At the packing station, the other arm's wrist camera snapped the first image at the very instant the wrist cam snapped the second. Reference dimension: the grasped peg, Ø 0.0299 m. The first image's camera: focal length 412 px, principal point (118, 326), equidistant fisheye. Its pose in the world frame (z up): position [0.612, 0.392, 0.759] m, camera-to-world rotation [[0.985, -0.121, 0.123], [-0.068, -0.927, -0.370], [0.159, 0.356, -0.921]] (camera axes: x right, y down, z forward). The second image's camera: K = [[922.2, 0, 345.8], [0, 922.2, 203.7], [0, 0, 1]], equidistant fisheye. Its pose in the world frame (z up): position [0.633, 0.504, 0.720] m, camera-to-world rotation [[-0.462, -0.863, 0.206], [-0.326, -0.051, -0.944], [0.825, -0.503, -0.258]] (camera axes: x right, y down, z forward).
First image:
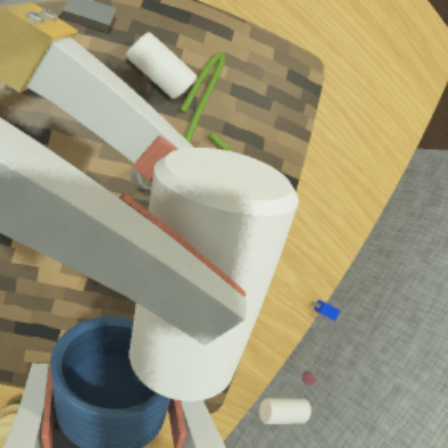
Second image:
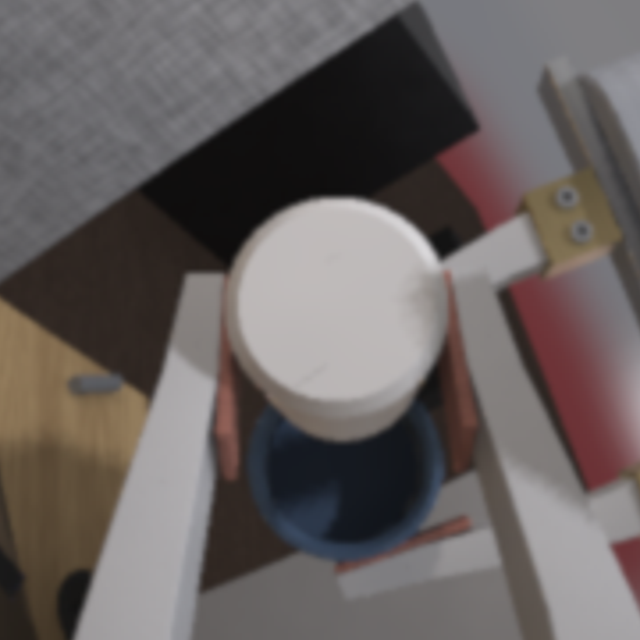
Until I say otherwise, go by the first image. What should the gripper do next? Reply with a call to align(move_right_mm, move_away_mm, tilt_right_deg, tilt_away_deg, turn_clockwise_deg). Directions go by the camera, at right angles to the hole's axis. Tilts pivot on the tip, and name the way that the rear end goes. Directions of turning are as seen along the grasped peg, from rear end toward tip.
align(-19.2, 1.5, 0, -3, 0)
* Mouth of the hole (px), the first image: (114, 361)
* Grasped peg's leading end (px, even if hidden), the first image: (181, 362)
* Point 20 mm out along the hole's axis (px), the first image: (118, 313)
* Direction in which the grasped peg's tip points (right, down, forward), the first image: [-0.07, 0.72, 0.69]
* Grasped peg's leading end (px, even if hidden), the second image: (342, 363)
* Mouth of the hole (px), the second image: (345, 464)
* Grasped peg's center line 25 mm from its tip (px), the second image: (340, 341)
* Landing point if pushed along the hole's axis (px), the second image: (341, 367)
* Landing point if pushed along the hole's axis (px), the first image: (177, 376)
